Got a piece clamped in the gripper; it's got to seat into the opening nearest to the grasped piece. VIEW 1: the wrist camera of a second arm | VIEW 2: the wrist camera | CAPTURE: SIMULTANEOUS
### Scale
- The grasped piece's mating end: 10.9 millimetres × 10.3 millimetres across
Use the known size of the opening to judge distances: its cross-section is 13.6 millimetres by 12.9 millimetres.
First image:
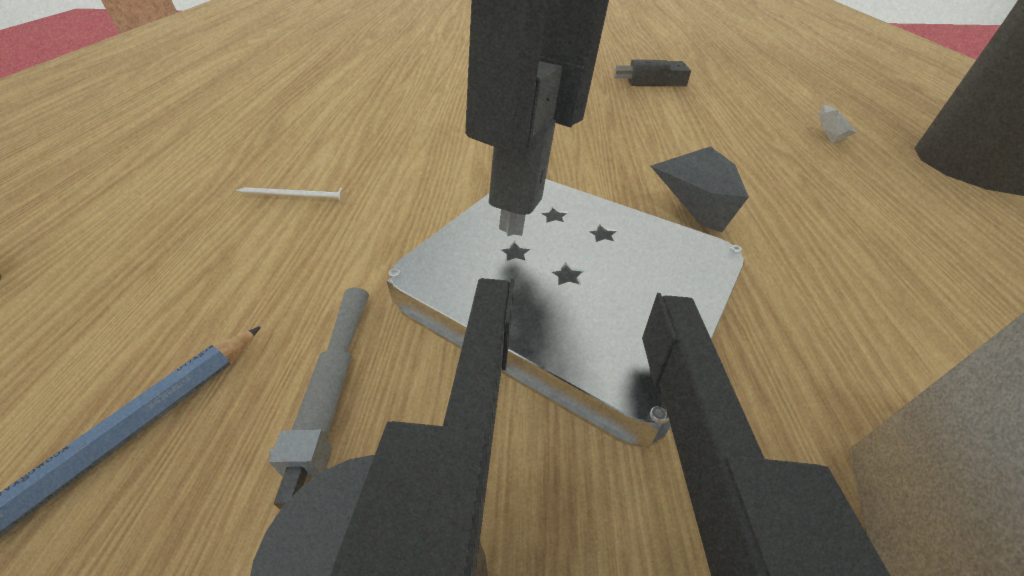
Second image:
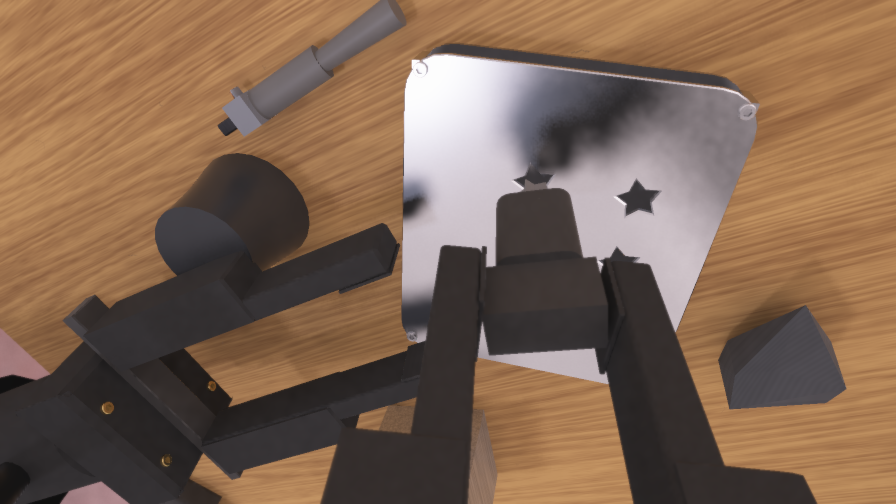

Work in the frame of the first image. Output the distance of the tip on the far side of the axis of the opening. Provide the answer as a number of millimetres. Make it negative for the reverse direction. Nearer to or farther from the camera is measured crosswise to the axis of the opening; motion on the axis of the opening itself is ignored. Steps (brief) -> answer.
The first image: tip at [511, 230], opening at [515, 251]
The second image: tip at [532, 192], opening at [534, 184]
Let g be the gap along the axis, d the offset away from the first image's camera, and s the offset to the right in the first image
s ≈ -1.7 mm
In the first image it looks 8.9 mm out along the axis: 0.77 g + 0.64 d = 8.9
In the second image it looks 2.7 mm out along the axis: 0.43 g - 0.52 d + 0.74 s = 2.7
Solving: g = 10.6 mm, d = 1.2 mm
So: 1.2
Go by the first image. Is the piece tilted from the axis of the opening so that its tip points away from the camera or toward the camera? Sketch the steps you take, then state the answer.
Tip at [511, 230]
30 mm back along its center line: [520, 164]
If it were straight, that would be at [512, 167]
The difference has a component of 3.7 px away from the camera
At about 1.28 px/mm, that's 3.7 / 1.28 = 2.9 mm
Its back end leans asin(2.9 / 30) = 6° that way, so its tip points toward the camera
So: toward
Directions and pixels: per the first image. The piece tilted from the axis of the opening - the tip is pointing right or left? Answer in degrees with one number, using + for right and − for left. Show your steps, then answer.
Tip at [511, 230]
30 mm back along its center line: [520, 164]
If it were straight, that would be at [512, 167]
The difference has a component of 8.6 px right
At about 2.61 px/mm, that's 8.6 / 2.61 = 3.3 mm
Its back end leans asin(3.3 / 30) = 6° that way, so its tip points left
So: -6
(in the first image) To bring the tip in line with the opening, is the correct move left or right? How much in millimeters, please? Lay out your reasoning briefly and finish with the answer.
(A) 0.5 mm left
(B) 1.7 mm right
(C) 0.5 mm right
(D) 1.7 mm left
Tip at [511, 230], opening at [515, 251]
Gap along the axis ≈ 10.6 mm
Pushed straight in, it lands at [511, 249]
Its miss has a component of 3.8 px left
Scale that way ≈ 2.23 px/mm
Offset = 3.8 / 2.23 = 1.7 mm
So: B
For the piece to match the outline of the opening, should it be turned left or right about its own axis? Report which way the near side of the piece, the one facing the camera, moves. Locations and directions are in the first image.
left
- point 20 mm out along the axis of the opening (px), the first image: [516, 214]
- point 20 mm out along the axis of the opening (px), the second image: [528, 211]
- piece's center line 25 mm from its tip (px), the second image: [536, 235]
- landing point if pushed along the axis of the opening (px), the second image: [535, 178]
